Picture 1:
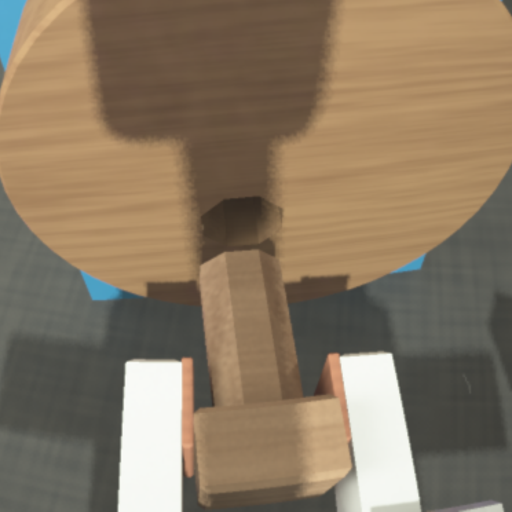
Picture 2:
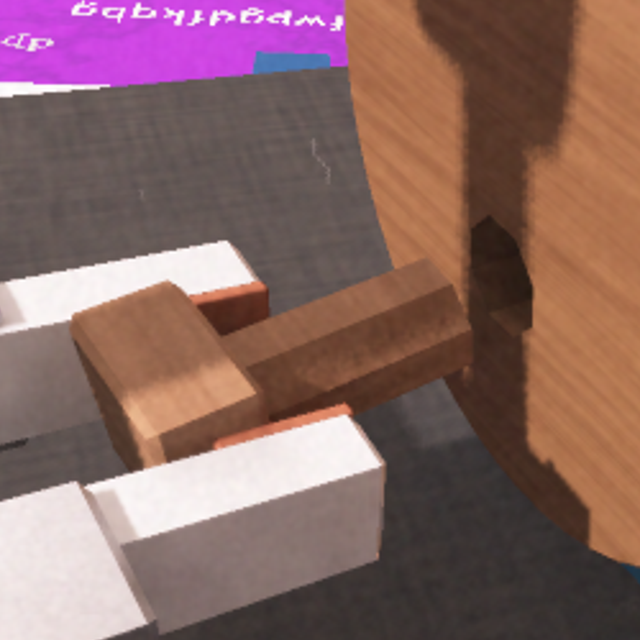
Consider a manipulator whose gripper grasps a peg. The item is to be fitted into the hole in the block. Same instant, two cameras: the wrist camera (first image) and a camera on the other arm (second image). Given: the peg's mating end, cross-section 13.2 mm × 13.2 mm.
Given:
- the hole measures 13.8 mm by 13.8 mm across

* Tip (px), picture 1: [238, 270]
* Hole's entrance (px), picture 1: [242, 222]
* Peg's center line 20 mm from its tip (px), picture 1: [254, 382]
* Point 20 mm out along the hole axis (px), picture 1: [254, 326]
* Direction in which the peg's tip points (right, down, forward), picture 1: [-0.08, -0.73, 0.67]
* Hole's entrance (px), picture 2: [501, 277]
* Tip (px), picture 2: [441, 314]
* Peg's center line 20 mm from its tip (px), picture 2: [287, 378]
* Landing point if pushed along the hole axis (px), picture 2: [495, 296]
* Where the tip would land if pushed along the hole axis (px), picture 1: [235, 235]

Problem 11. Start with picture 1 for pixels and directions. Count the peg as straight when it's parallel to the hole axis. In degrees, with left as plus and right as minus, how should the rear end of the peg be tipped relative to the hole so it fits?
+1.8°

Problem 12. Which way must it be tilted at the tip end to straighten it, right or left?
right

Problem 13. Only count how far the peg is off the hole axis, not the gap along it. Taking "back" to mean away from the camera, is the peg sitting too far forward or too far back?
too far back

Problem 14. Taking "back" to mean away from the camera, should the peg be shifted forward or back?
forward

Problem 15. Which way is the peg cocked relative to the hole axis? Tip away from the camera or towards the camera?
Towards

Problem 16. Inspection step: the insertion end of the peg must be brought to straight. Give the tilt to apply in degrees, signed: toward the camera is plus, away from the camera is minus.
-4.1°

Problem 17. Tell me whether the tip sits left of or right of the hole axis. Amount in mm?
1.5 mm left

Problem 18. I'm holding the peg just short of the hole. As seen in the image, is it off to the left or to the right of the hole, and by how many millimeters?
To the left, 1.5 mm

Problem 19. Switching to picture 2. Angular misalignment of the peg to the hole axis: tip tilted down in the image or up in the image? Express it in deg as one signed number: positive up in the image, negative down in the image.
+4.3

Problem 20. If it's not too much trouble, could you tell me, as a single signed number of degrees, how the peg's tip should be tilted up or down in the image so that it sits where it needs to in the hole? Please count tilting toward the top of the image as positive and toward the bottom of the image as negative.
-4.3°
